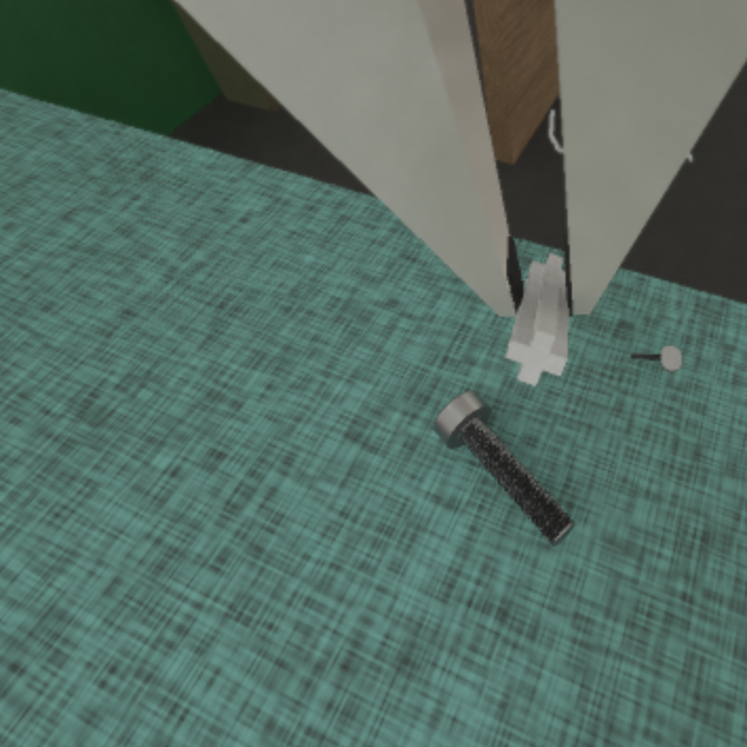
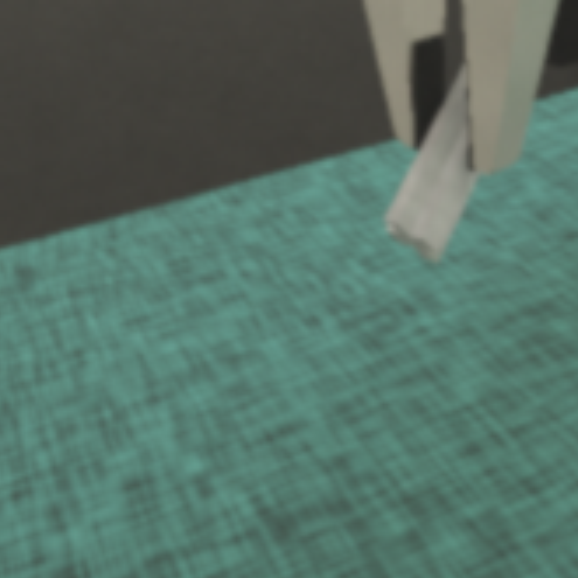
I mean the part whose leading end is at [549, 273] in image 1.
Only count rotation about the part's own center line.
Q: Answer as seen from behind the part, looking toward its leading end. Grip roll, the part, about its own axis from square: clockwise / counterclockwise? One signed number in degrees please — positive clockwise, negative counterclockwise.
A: +22.4
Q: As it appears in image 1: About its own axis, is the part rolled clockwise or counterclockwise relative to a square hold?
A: clockwise
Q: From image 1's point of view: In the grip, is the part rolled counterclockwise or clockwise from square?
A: clockwise
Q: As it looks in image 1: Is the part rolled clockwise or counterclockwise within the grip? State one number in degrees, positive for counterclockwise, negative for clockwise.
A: -22.4
